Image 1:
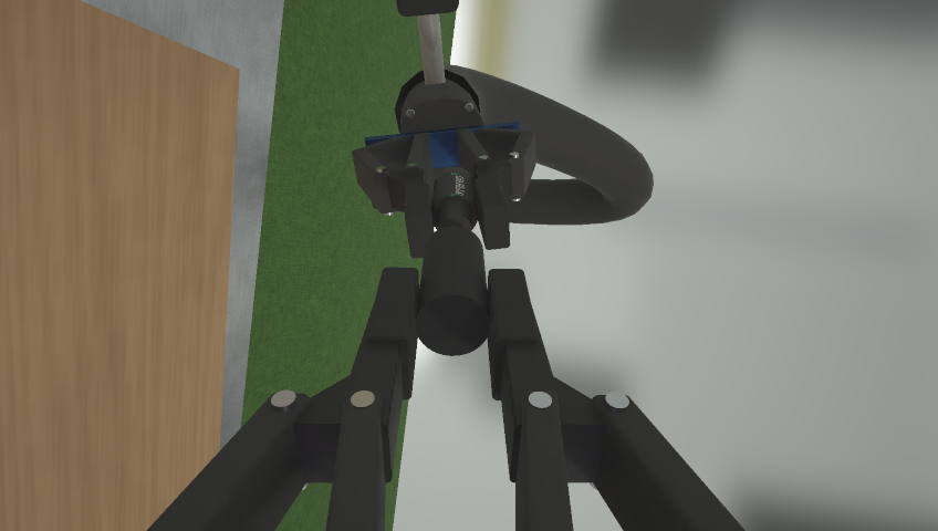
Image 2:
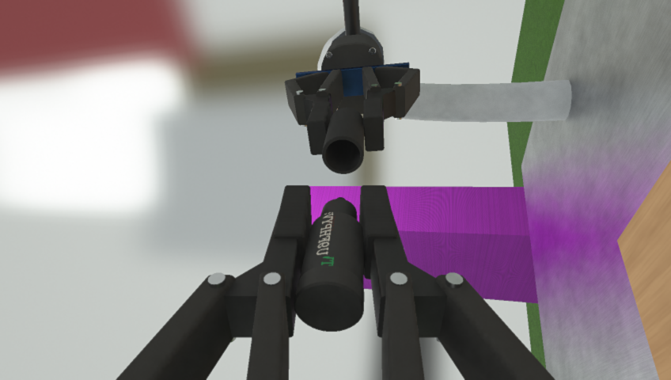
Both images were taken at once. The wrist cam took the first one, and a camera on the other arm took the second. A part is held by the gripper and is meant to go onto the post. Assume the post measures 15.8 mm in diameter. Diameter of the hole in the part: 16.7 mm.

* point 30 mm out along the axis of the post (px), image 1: (453, 279)
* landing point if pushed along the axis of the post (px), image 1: (454, 219)
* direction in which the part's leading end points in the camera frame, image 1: [-0.02, -0.49, 0.87]
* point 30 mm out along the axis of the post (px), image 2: (344, 169)
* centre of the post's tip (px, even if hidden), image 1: (454, 240)
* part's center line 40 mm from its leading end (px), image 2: (346, 125)
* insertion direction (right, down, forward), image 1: [-0.02, -0.49, 0.87]
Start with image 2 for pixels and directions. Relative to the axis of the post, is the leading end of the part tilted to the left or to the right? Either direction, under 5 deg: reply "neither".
neither
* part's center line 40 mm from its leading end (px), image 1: (452, 321)
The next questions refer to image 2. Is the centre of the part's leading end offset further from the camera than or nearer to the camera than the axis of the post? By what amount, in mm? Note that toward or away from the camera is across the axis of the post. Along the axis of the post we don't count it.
nearer, 8.7 mm
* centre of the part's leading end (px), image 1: (453, 252)
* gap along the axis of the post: 27.1 mm
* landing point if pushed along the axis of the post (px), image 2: (339, 183)
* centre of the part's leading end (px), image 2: (342, 155)
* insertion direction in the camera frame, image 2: [-0.07, 0.50, -0.86]
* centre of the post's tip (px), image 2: (340, 201)
